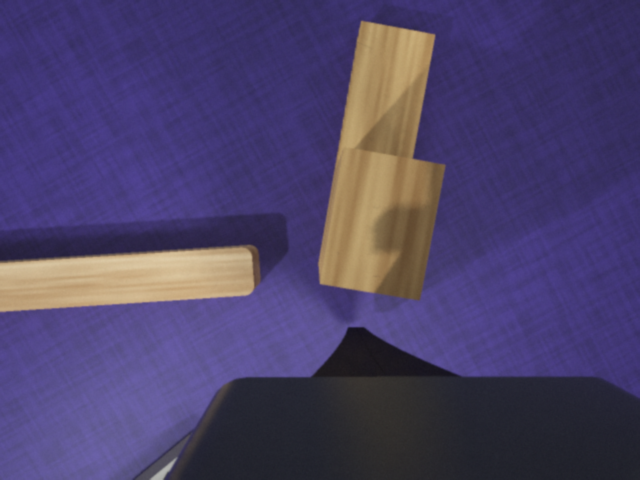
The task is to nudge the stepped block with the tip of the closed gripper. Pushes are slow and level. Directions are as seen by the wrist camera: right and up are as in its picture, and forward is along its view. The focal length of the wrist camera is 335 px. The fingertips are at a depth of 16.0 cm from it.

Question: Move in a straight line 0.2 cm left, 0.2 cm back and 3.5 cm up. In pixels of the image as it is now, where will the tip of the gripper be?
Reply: (352, 264)

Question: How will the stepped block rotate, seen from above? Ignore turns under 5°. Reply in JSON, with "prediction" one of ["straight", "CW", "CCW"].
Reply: {"prediction": "straight"}

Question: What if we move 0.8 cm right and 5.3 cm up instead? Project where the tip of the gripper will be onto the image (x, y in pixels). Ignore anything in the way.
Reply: (371, 226)
